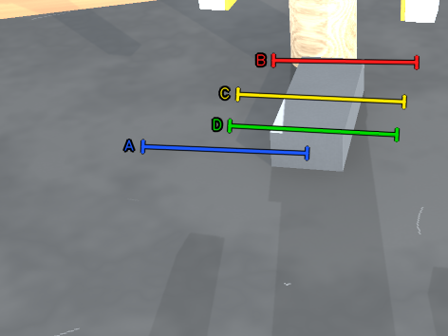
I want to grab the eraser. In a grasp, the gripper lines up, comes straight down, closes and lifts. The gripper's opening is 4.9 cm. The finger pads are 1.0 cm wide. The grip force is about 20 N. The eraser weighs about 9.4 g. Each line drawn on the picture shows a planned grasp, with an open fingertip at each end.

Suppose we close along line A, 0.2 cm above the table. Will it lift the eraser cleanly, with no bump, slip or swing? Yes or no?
No
